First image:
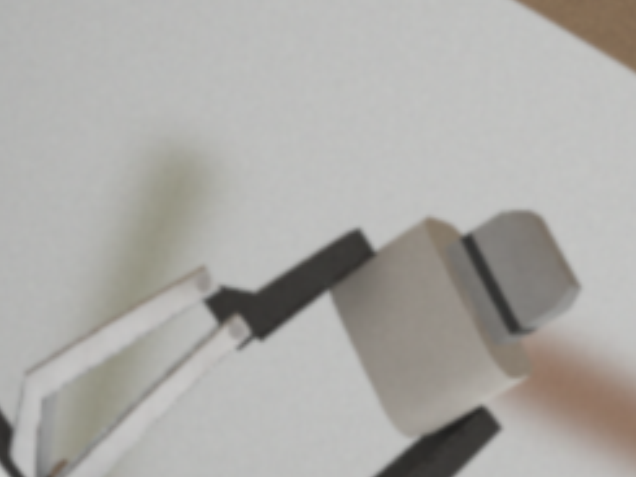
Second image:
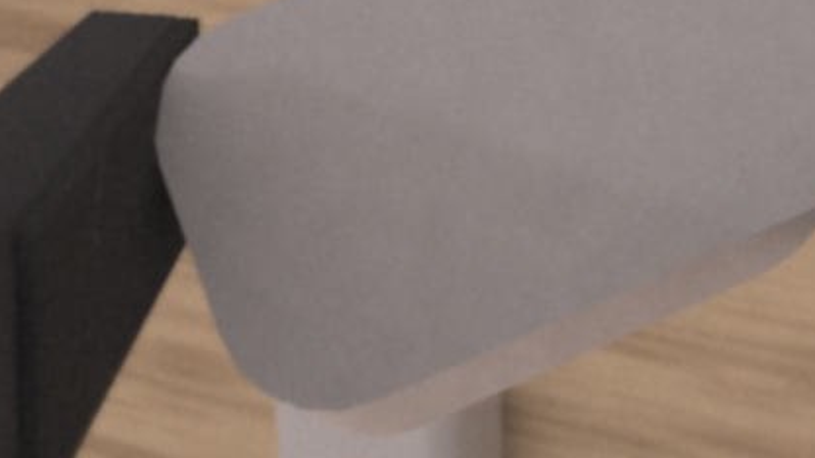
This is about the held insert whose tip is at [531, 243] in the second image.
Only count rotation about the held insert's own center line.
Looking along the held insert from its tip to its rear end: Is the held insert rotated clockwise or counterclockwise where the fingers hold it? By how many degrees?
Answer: Clockwise, 26 degrees
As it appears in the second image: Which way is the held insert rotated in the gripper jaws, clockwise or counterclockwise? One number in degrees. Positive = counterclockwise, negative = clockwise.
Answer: 26
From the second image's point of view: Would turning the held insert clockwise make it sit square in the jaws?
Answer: Yes
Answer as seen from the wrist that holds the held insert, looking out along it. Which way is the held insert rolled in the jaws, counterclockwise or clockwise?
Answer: Counterclockwise
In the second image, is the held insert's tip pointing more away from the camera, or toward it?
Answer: Away
